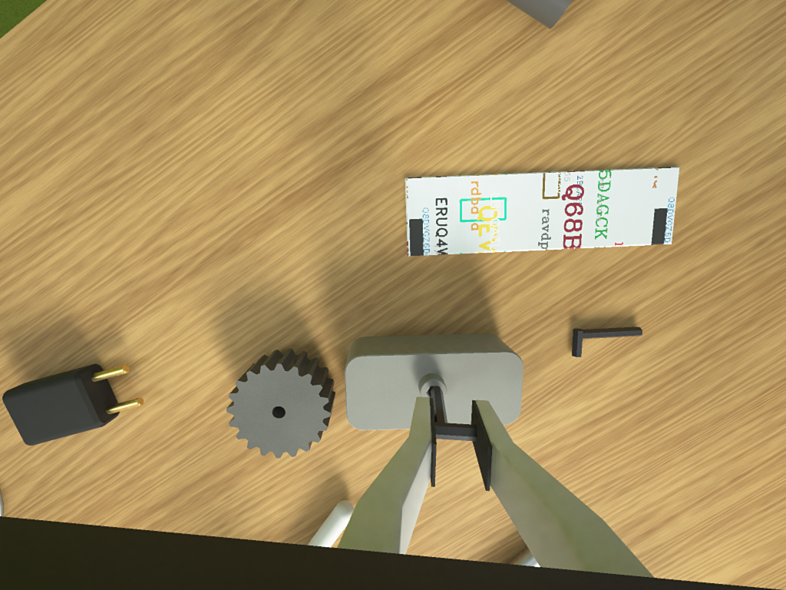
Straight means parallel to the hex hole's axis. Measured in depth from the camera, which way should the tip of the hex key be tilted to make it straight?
Toward the camera
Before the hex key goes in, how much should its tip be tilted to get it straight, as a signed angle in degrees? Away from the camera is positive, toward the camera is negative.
-6°
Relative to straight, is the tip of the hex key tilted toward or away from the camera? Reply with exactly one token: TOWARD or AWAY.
AWAY
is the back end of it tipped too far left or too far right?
left
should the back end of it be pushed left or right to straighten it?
right
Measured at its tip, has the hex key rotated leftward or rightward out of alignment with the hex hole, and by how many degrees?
Rightward, 5°
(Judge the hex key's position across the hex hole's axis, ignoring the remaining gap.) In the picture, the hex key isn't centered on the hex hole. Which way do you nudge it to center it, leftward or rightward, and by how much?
Leftward, 1 mm
